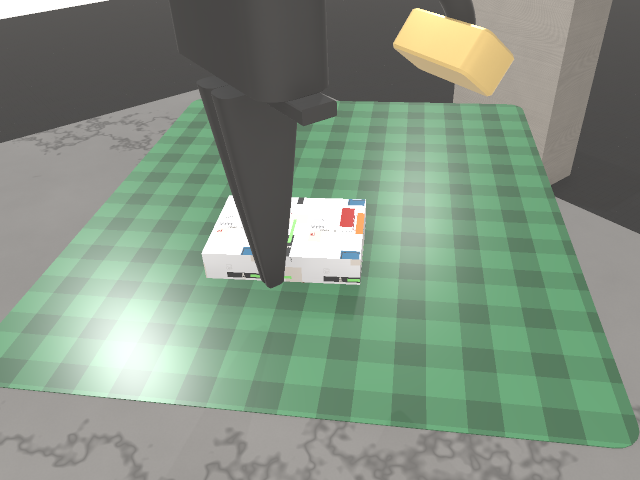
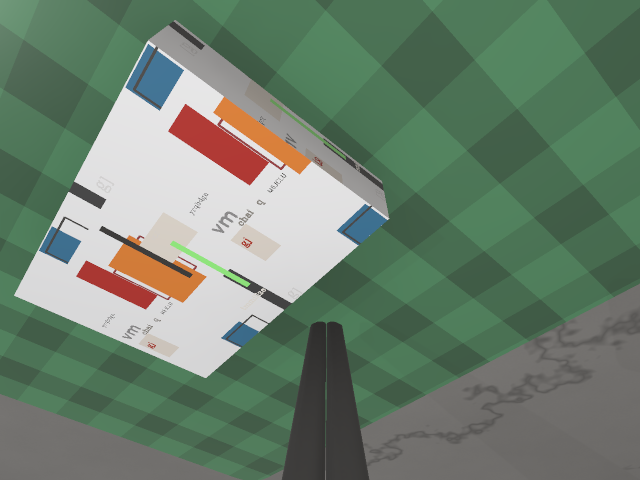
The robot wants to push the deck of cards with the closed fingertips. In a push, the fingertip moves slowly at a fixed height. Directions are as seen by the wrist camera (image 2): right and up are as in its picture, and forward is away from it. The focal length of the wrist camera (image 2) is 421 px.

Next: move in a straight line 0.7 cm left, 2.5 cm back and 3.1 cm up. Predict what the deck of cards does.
It slides, and turns counterclockwise by about 20° (seen from above).

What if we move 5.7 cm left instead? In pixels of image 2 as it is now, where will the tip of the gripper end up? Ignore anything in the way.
[148, 329]

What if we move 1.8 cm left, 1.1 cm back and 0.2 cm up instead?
[266, 331]
